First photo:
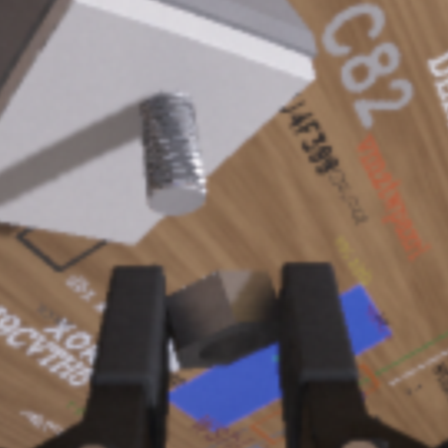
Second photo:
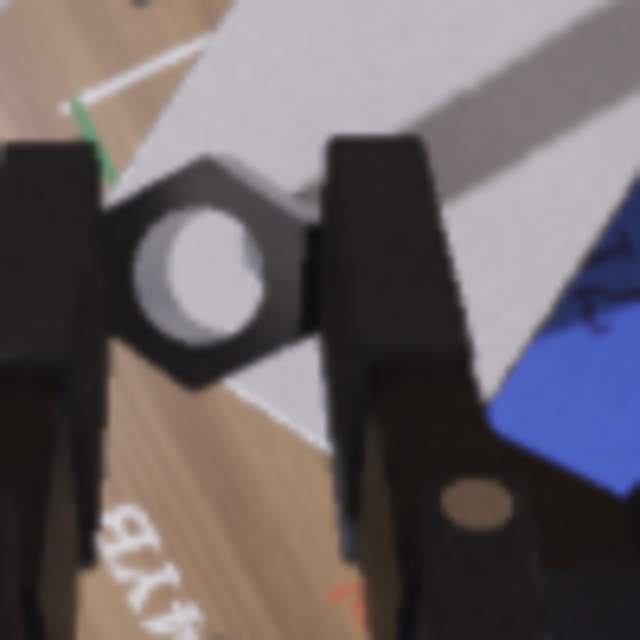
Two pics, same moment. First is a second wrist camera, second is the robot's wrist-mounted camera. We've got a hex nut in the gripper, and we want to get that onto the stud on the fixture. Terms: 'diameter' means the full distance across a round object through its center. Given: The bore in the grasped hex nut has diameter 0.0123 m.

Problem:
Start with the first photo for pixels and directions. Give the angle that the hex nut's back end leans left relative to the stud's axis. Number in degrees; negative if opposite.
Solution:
-10
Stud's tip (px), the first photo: [176, 201]
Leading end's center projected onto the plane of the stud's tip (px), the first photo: [200, 195]
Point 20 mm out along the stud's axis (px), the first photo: [188, 295]
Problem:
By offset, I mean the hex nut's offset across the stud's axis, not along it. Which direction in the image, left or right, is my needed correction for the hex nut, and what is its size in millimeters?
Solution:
Left, 4.8 mm
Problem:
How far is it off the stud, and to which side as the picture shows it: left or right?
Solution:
4.8 mm to the right
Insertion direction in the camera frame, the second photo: [0.07, 0.03, 1.00]
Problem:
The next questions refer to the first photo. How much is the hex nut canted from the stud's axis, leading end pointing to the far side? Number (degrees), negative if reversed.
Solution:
0
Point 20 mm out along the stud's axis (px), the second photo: [278, 254]
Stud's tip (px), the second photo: [291, 246]
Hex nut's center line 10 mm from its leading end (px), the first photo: [231, 345]
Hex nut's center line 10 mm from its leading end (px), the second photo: [199, 275]
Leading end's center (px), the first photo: [214, 295]
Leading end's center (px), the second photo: [228, 269]
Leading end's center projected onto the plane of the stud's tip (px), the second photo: [248, 258]
